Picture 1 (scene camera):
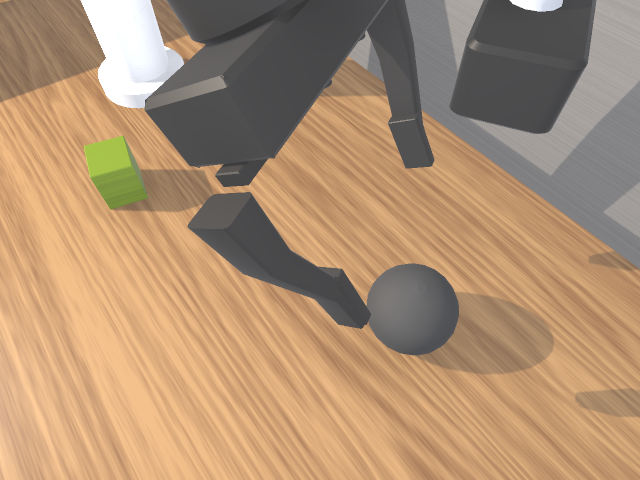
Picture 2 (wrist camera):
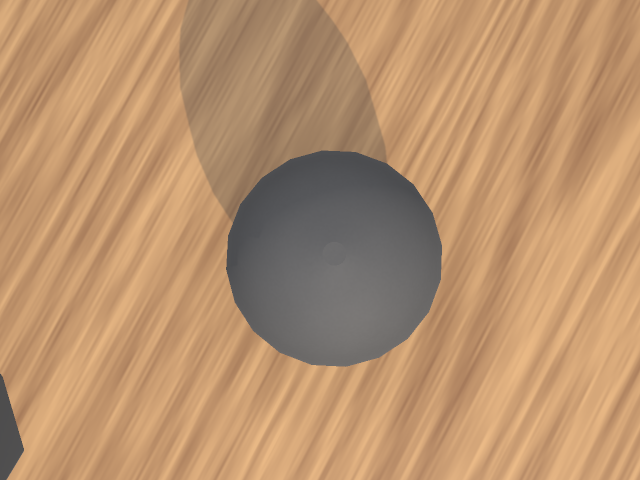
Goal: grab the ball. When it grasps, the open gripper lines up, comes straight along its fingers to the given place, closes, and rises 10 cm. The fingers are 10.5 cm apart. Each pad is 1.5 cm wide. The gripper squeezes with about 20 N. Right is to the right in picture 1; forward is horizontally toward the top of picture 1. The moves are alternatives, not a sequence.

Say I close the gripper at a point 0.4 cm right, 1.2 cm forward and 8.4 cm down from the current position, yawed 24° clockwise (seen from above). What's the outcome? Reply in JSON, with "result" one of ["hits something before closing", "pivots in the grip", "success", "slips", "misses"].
{"result": "slips"}

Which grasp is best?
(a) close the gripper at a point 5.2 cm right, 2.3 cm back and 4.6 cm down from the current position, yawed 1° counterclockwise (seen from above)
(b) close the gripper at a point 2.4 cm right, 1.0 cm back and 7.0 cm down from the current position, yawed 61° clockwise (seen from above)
(b)

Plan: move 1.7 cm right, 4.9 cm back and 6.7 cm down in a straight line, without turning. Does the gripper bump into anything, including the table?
Yes

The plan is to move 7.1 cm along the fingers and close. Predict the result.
It's held firmly, and lifts cleanly.

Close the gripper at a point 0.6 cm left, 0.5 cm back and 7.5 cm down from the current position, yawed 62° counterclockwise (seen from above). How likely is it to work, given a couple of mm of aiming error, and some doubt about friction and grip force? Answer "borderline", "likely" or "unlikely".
unlikely

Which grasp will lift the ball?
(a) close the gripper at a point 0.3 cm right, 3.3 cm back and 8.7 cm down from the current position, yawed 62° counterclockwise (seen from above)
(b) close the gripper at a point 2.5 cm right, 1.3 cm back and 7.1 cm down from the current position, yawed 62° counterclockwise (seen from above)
(b)
